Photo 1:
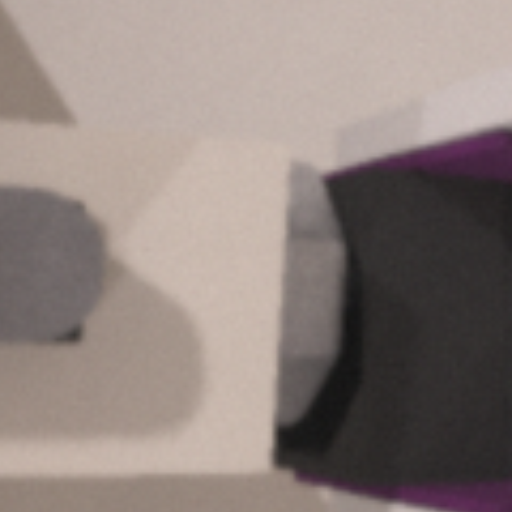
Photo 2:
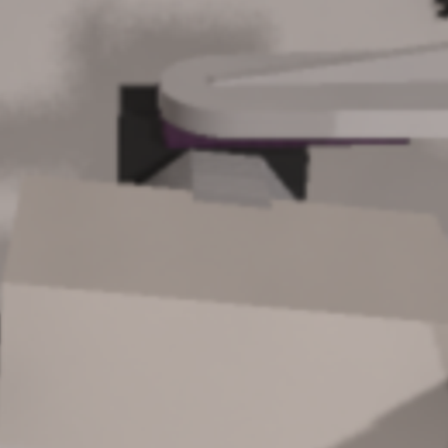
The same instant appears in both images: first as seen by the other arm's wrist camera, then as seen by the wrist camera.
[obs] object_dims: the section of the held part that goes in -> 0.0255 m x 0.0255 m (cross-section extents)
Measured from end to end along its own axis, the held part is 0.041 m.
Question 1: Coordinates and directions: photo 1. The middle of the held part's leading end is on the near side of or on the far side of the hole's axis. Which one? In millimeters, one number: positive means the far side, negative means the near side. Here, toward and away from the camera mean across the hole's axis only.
0

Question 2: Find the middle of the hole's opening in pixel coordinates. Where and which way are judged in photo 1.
(304, 328)

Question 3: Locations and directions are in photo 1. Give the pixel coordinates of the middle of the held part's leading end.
(289, 290)

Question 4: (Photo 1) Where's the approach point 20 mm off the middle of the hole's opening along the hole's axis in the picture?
(114, 323)

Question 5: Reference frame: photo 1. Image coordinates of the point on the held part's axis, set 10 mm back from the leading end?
(196, 286)

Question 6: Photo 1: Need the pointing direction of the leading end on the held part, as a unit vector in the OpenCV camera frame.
[0.90, 0.03, 0.44]

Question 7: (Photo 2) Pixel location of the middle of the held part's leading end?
(212, 223)

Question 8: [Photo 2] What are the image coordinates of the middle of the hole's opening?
(209, 238)

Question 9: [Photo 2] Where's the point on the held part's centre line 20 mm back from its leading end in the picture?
(220, 294)

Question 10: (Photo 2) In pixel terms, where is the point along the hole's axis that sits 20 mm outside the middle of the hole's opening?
(217, 310)

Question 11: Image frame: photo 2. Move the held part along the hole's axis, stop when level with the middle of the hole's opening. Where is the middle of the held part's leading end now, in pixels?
(211, 217)

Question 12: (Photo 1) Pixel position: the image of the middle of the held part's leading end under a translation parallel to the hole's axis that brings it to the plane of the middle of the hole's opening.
(305, 290)

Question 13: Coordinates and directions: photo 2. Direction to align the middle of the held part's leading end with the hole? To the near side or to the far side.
Far side

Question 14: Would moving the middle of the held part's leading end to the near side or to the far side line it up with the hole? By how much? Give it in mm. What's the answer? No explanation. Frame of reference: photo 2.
4 mm to the far side
